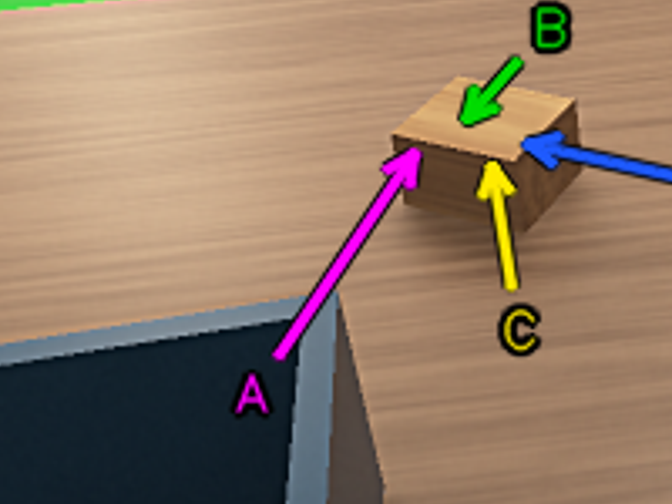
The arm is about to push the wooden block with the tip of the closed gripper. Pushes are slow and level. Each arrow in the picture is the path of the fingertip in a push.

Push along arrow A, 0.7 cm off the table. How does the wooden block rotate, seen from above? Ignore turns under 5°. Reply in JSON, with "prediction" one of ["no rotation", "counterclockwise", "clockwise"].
{"prediction": "clockwise"}

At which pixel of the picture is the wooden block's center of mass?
(489, 152)

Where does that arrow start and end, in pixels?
From (279, 355) to (413, 154)
